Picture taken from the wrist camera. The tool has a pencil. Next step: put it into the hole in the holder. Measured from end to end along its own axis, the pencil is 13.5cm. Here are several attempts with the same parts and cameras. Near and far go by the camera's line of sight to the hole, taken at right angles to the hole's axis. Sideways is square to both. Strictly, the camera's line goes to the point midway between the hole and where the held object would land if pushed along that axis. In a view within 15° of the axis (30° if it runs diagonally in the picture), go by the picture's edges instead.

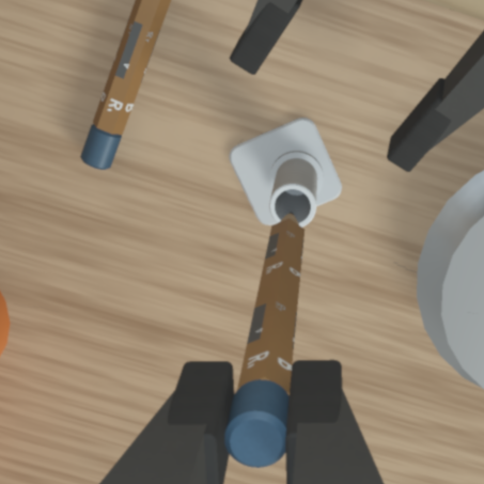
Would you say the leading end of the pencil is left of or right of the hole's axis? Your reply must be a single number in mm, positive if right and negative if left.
-0.3
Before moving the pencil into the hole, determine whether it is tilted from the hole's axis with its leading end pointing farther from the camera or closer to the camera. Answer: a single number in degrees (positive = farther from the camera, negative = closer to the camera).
0
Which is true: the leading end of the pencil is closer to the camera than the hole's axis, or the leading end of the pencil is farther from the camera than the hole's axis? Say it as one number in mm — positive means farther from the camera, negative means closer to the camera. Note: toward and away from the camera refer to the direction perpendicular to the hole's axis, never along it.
0.1
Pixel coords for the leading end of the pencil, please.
(290, 213)
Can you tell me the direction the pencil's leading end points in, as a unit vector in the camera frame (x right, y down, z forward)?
[-0.01, -0.33, 0.95]

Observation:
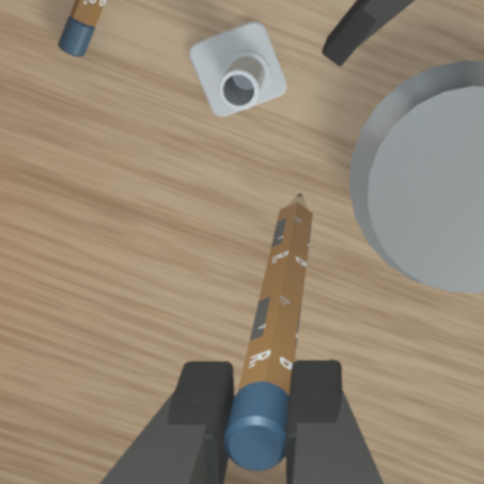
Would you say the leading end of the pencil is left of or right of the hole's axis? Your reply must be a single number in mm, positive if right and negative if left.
23.7
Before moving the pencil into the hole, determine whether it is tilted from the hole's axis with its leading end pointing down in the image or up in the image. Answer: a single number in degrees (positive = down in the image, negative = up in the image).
-2
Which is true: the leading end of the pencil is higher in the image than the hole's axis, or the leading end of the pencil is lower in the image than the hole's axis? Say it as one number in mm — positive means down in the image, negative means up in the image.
20.1
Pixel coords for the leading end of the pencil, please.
(299, 195)
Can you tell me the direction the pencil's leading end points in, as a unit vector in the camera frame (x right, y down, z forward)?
[0.01, -0.37, 0.93]

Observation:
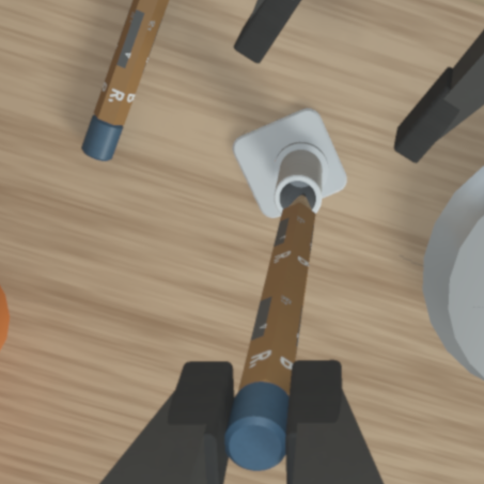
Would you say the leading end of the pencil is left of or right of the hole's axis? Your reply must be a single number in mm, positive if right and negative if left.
1.5
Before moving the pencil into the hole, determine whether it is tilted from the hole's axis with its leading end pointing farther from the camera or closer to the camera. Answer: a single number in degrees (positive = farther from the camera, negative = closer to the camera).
-3
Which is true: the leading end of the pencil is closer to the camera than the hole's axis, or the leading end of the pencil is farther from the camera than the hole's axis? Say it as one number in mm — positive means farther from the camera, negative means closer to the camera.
-2.2
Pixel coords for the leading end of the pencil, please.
(303, 194)
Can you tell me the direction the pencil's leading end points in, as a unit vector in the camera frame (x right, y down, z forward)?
[0.02, -0.37, 0.93]

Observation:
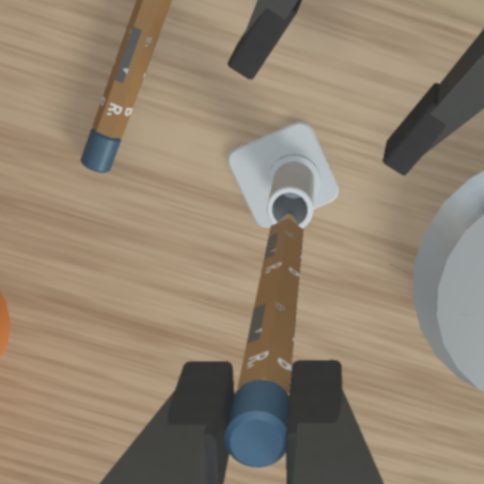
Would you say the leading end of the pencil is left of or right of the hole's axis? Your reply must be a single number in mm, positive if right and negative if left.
0.1
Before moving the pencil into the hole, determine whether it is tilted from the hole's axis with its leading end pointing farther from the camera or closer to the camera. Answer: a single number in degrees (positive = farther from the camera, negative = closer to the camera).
0
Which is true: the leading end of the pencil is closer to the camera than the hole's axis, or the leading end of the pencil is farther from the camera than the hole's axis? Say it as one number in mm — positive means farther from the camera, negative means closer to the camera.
-1.9
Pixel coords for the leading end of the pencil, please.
(289, 213)
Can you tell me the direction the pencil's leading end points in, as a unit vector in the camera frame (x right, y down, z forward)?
[-0.01, -0.33, 0.95]

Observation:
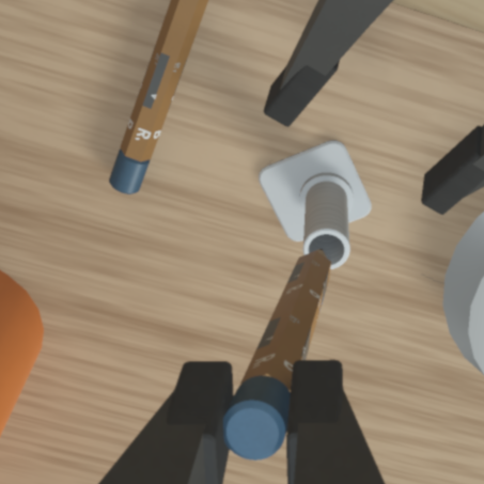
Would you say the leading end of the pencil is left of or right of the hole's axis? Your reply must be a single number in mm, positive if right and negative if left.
-1.7
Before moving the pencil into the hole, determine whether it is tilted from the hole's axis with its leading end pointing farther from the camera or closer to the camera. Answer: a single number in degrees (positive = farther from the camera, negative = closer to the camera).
16
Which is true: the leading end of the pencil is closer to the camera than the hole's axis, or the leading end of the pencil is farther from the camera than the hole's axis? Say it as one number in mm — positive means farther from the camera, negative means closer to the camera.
-2.1
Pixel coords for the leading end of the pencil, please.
(320, 250)
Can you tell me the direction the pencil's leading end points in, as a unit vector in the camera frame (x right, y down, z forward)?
[0.06, -0.23, 0.97]

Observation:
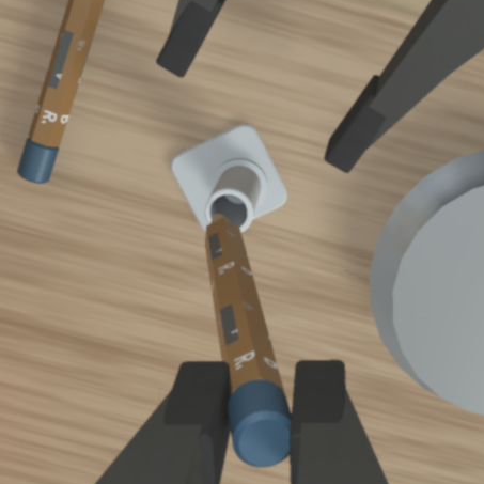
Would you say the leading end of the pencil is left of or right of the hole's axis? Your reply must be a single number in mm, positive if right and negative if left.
-3.0
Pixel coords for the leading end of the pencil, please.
(217, 212)
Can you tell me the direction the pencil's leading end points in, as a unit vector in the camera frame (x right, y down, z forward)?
[-0.18, -0.33, 0.93]

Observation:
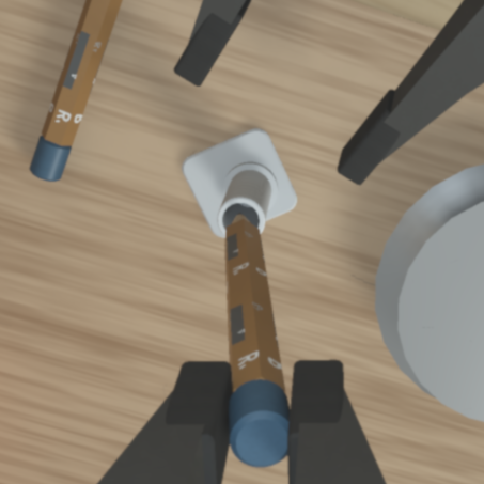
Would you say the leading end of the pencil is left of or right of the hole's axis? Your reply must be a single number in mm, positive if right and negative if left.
-0.9
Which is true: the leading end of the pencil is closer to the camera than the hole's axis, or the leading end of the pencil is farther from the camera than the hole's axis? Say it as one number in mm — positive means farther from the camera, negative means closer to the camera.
-2.2
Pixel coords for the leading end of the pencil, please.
(239, 214)
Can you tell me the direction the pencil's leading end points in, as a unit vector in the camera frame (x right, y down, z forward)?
[-0.13, -0.33, 0.94]

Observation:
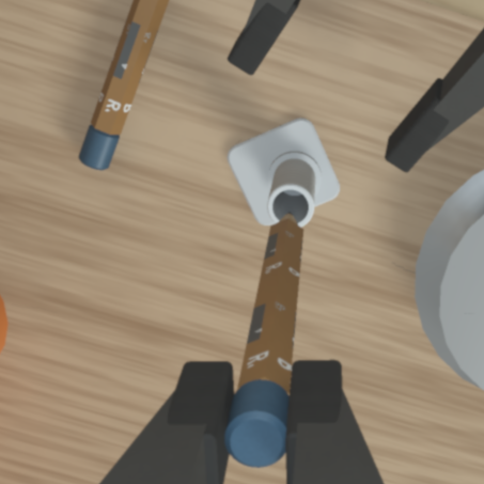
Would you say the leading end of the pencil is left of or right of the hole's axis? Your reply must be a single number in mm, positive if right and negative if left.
0.0
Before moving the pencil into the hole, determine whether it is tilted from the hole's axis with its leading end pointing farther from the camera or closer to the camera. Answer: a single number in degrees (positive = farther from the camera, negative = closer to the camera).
0
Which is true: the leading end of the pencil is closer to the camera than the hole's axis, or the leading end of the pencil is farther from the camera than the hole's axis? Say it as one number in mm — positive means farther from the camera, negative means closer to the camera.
0.0
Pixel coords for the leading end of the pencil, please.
(289, 213)
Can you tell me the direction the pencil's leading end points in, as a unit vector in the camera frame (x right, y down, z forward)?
[-0.01, -0.33, 0.95]
